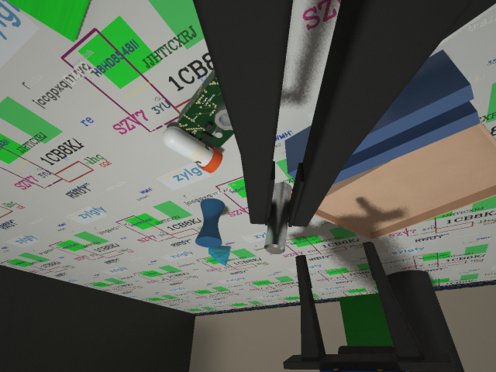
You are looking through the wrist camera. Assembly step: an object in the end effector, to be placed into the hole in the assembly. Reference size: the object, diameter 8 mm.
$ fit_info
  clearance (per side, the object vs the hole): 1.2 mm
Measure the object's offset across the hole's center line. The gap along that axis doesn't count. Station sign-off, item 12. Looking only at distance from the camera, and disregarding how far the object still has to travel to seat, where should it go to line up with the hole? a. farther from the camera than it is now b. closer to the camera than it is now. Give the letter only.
a

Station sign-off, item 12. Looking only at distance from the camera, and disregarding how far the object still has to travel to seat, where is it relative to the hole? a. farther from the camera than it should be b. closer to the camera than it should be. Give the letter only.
b

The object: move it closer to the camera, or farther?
Farther

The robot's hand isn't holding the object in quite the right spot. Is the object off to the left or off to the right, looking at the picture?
It's off to the right.

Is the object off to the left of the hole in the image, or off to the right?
It's off to the right.

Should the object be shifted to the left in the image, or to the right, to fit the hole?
It should be shifted to the left.

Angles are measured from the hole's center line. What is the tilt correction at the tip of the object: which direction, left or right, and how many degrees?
Left, 10°

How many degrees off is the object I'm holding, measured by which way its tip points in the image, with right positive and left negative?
10°

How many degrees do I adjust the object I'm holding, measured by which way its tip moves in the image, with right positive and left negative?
-10°
